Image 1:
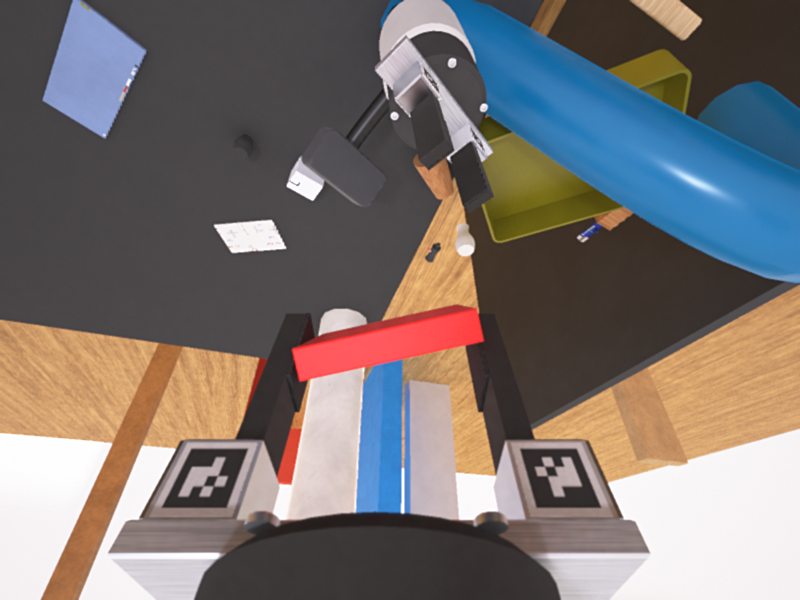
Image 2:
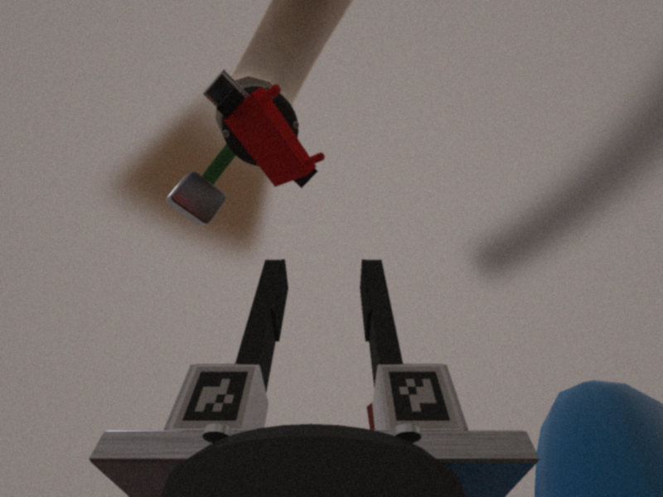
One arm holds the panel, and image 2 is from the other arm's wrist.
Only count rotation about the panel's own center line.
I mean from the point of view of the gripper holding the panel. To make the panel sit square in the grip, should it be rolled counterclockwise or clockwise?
clockwise
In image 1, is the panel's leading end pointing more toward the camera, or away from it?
away
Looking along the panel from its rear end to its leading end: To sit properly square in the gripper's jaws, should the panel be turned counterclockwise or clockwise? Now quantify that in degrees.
clockwise, 12 deg
